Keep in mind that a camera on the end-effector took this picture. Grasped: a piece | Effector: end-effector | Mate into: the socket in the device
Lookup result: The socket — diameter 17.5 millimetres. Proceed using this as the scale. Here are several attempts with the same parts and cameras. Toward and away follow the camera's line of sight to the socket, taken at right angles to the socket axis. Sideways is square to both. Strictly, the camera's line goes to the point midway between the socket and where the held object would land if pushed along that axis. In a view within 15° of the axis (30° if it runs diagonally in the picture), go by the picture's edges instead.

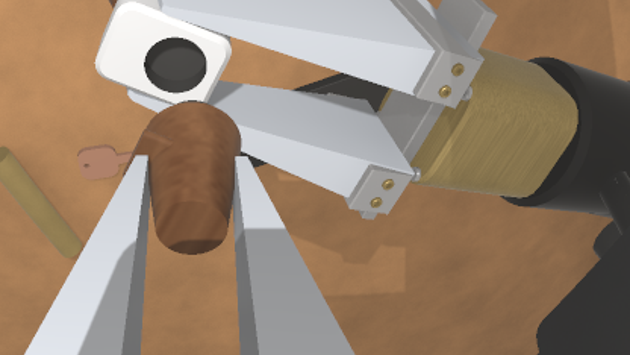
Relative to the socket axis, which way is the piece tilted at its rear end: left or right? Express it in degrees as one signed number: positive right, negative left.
0

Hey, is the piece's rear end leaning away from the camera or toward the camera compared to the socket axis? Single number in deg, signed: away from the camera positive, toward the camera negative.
0

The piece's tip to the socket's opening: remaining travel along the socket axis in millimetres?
27.9 mm

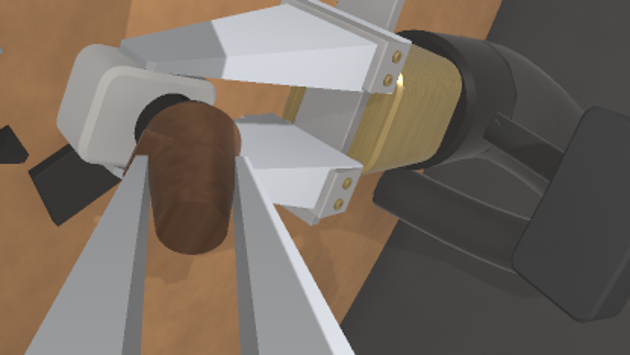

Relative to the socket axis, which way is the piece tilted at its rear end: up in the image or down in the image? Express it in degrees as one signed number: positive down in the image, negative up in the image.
25

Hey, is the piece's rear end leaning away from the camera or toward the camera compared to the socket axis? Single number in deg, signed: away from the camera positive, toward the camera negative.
-19

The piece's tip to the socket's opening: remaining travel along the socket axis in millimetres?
4.1 mm

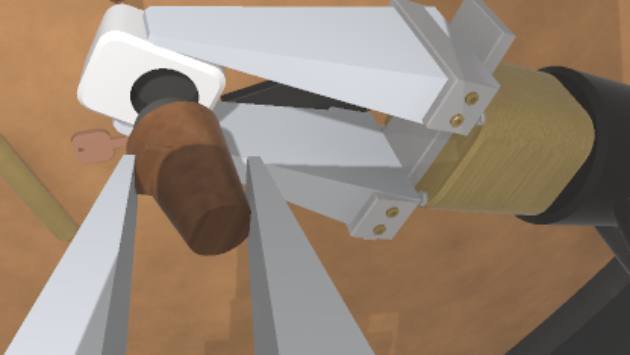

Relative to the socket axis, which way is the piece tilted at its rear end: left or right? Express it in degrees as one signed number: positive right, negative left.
20

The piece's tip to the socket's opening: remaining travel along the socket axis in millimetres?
11.0 mm

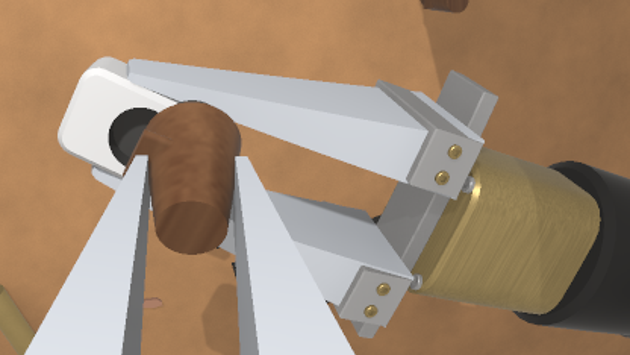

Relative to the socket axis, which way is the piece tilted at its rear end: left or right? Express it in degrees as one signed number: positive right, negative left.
8

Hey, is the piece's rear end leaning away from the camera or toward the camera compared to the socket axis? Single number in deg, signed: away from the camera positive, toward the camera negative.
14

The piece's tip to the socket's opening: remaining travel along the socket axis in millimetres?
7.9 mm

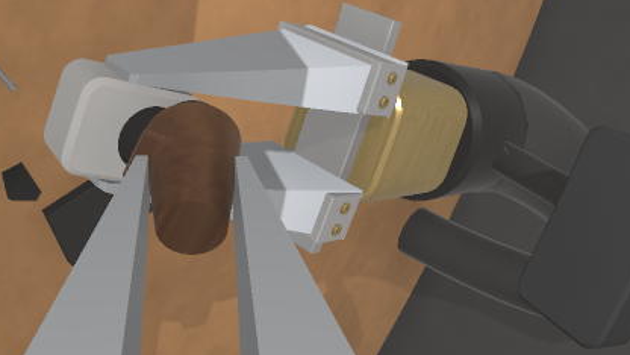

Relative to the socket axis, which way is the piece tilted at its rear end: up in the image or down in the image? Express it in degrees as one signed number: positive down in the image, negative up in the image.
26

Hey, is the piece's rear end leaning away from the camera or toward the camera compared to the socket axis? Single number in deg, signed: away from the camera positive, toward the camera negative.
-14

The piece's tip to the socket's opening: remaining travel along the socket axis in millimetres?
5.3 mm

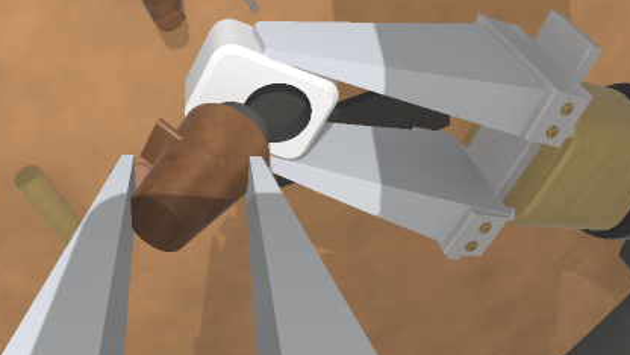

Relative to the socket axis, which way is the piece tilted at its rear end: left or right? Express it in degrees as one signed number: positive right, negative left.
-30

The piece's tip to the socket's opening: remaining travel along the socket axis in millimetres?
5.8 mm

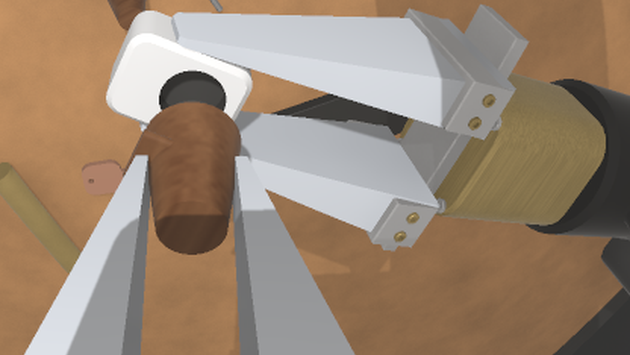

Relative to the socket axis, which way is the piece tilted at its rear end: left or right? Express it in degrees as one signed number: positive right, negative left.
0

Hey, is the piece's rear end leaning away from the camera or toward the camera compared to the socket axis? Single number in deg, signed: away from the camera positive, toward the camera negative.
0

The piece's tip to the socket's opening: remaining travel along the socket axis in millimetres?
12.9 mm

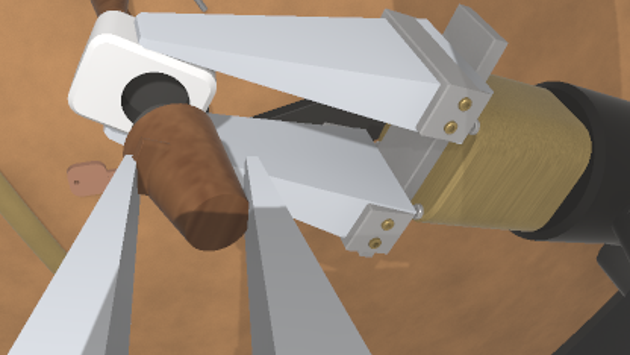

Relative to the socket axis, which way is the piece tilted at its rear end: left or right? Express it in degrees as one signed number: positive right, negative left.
20

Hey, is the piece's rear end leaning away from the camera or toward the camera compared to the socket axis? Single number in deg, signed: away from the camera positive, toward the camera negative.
-4

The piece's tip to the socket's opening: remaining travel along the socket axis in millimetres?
9.8 mm
